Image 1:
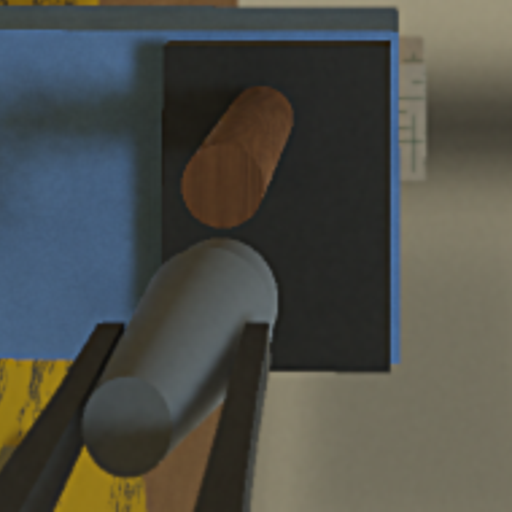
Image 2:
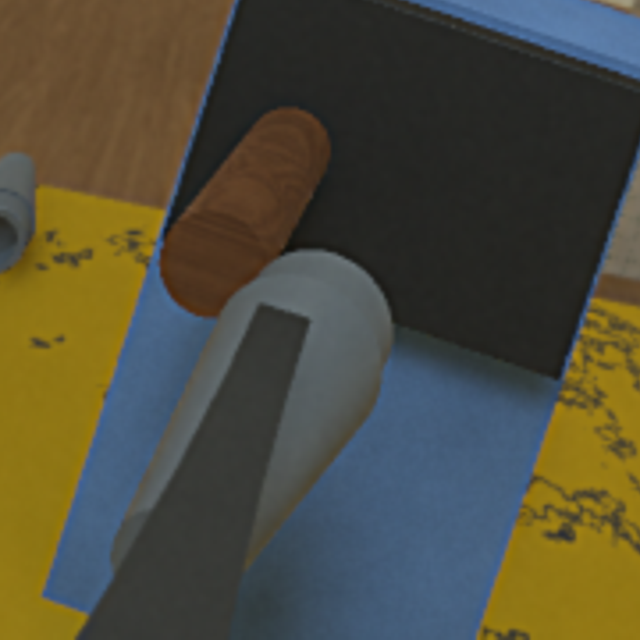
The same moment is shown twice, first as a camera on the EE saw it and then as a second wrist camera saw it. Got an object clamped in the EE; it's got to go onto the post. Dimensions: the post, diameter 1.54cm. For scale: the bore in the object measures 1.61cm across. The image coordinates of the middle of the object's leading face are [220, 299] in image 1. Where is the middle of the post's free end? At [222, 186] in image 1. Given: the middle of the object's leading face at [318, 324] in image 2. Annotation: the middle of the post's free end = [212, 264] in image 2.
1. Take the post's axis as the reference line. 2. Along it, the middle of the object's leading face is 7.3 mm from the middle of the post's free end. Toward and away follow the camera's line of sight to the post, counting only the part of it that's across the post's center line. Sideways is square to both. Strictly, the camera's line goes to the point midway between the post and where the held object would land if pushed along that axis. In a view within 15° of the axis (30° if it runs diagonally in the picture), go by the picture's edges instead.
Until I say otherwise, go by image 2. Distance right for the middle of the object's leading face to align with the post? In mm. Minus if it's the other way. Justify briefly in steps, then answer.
Leading end at [318, 324], post at [212, 264]
Gap along the axis ≈ 7.3 mm
Pushed straight on, it lands at [329, 296]
Its miss has a component of 118.7 px right
Scale that way ≈ 7.11 px/mm
Offset = 118.7 / 7.11 = 16.7 mm
Answer: -16.7
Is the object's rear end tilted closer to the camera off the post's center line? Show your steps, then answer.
Leading end at [318, 324]
10 mm back along its center line: [291, 368]
If it were straight, that would be at [301, 366]
The difference has a component of 7.2 px farther from the camera
At about 7.84 px/mm, that's 7.2 / 7.84 = 0.9 mm
Its rear end leans asin(0.9 / 10) = 5° that way, so its leading end points closer to the camera
Answer: No
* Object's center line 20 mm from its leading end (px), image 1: [183, 349]
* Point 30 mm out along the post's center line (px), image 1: [181, 259]
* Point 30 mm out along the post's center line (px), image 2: [130, 389]
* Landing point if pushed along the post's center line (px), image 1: [228, 279]
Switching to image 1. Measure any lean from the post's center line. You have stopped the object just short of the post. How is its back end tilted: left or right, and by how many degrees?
Left, 7°
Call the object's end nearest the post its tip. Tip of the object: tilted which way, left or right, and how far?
7° to the right
